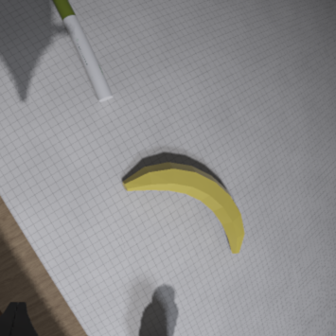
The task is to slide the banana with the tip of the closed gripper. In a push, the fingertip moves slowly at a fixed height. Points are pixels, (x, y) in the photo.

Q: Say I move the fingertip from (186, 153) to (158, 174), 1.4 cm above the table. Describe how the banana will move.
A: It slides, and turns counterclockwise by about 15° (seen from above).
